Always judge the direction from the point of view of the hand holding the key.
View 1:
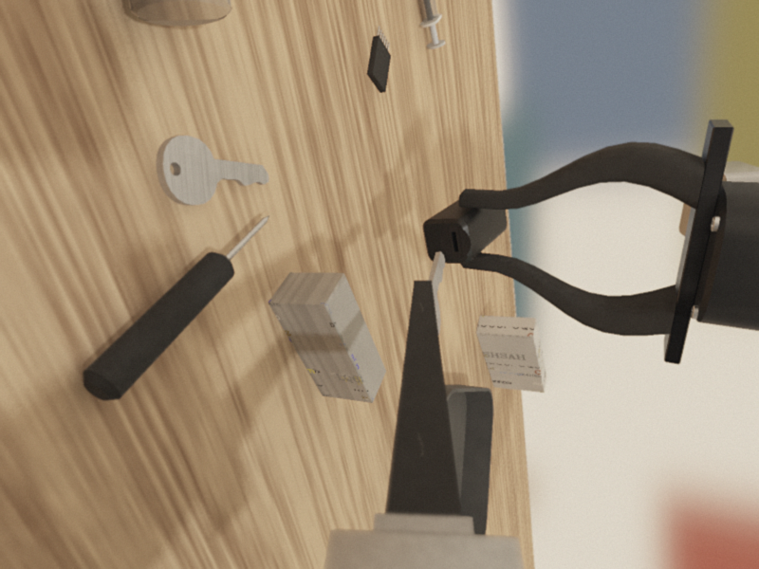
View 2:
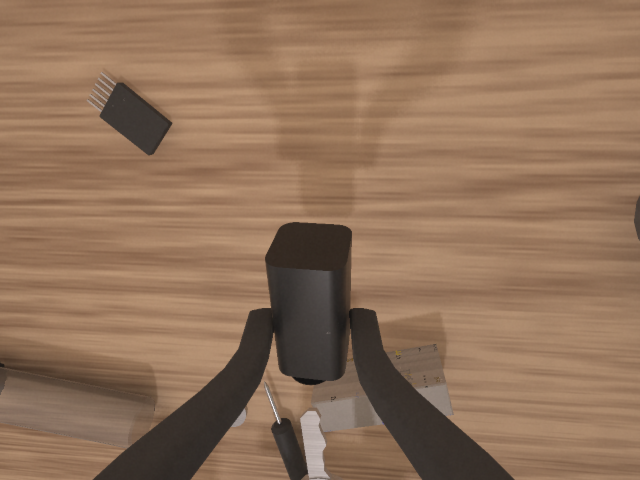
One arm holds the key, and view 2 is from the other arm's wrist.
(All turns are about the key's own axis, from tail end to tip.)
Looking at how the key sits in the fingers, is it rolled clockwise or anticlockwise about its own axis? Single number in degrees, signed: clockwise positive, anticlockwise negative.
-14
